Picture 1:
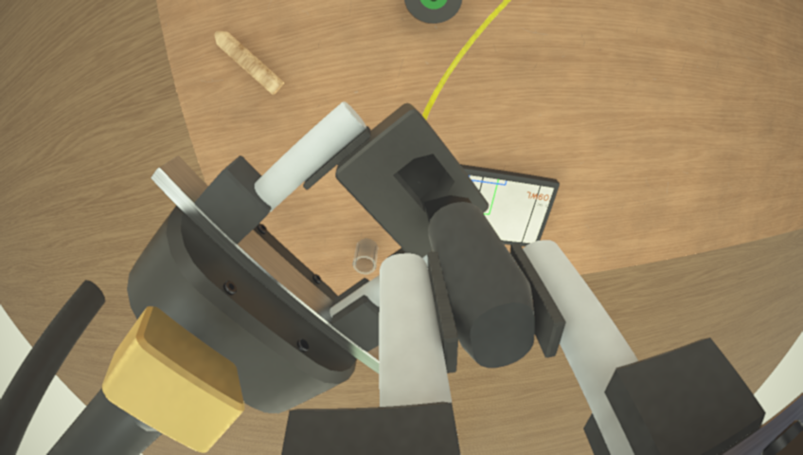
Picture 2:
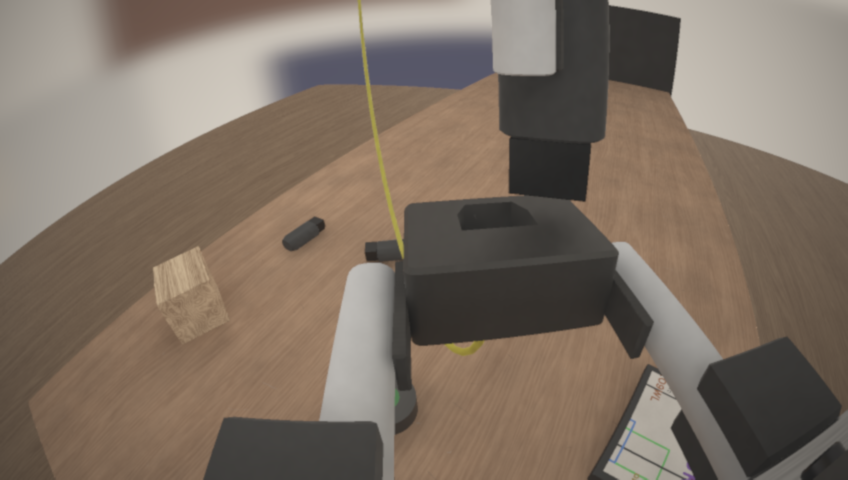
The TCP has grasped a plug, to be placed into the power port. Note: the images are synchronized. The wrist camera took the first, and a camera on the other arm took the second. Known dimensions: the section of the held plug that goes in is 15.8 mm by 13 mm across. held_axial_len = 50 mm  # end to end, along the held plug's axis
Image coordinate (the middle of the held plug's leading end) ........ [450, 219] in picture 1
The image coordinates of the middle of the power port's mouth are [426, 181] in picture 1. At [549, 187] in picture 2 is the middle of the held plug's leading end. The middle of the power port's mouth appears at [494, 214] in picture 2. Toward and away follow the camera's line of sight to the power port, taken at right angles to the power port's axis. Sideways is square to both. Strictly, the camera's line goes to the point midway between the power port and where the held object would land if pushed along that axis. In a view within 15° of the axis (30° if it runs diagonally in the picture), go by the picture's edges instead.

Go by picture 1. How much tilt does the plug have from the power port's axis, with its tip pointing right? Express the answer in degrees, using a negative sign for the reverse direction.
1
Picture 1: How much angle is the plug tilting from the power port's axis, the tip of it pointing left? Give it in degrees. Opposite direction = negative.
-1
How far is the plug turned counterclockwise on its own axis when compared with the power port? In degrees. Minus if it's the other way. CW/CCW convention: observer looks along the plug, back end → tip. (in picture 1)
-24
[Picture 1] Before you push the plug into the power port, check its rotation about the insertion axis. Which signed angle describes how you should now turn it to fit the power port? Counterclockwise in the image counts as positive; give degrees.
+24°
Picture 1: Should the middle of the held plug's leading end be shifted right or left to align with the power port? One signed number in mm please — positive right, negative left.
-1
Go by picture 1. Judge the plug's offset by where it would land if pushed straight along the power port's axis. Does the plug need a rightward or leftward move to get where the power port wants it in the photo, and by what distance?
Leftward, 1 mm
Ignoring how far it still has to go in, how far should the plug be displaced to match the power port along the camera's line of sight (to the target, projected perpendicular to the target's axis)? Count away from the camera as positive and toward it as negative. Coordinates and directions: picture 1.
-12 mm
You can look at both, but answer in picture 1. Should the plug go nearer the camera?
Yes
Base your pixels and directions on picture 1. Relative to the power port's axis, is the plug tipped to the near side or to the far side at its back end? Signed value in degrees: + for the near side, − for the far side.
0
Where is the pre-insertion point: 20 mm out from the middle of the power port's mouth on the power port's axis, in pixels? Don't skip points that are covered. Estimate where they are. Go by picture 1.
[439, 207]
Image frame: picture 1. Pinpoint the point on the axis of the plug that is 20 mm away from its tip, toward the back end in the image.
[466, 254]
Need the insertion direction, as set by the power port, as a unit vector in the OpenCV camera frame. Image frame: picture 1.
[-0.09, -0.44, 0.89]
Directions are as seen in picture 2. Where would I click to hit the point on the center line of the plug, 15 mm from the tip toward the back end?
[552, 117]
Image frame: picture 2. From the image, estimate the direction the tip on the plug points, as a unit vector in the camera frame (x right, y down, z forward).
[0.07, 0.88, 0.48]
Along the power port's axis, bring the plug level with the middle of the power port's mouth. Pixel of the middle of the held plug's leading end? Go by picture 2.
[547, 213]
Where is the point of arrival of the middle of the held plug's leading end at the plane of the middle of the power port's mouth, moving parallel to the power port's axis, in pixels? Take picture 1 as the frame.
[446, 211]
